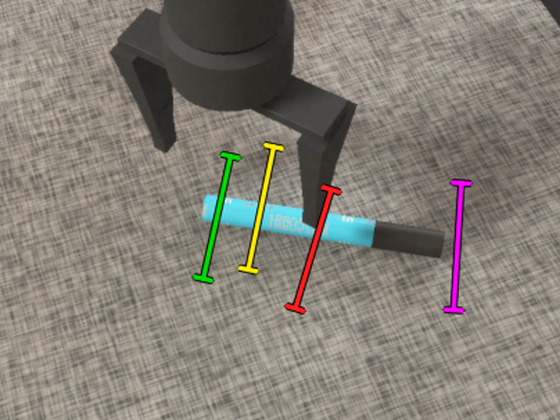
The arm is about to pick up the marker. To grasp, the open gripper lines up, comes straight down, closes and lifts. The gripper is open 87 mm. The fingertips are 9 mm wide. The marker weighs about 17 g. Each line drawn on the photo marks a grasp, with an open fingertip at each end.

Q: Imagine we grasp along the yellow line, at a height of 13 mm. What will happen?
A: It slips out of the fingers as they lift.
